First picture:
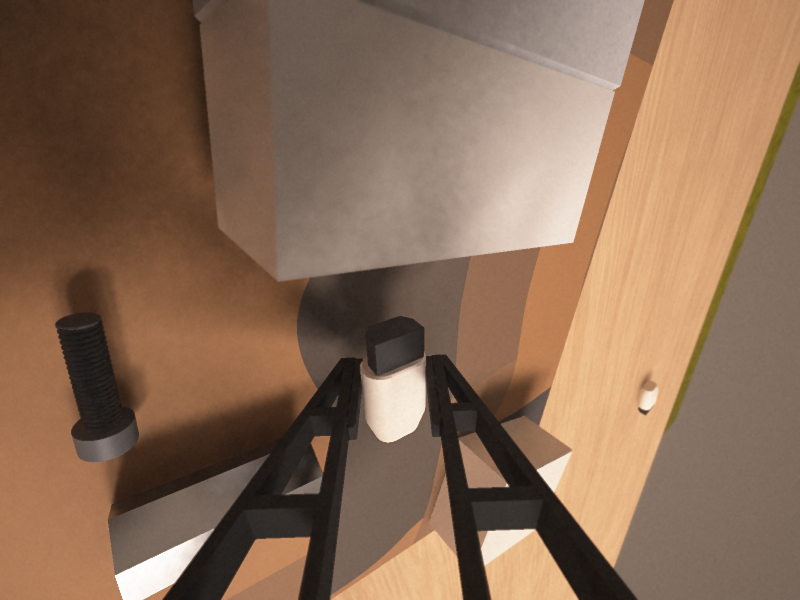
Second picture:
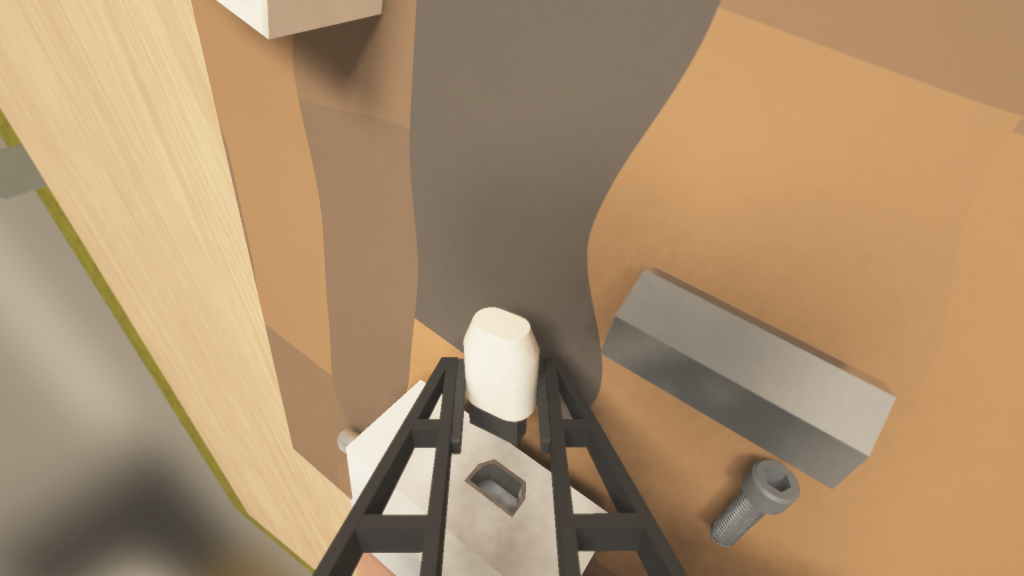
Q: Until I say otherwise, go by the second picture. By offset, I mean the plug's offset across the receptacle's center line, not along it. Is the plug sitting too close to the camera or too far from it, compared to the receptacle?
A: Too far
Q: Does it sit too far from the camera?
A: Yes.
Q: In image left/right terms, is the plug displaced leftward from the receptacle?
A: Yes
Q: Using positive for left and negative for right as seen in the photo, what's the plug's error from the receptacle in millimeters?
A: +3 mm
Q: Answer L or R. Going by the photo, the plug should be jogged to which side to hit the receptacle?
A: R
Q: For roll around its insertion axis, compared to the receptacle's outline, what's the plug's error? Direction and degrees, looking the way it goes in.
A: Counterclockwise 5°
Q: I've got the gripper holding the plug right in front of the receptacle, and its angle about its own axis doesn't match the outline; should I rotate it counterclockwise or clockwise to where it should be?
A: Rotate it 5° clockwise.
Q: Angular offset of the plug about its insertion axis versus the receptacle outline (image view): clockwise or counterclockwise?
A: counterclockwise
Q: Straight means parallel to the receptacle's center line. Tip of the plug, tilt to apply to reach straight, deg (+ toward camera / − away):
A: -4°
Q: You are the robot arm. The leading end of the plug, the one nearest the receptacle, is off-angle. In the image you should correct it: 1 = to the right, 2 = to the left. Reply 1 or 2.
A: 2
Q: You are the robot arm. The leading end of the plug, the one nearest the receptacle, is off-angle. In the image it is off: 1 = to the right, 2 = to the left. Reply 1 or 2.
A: 1
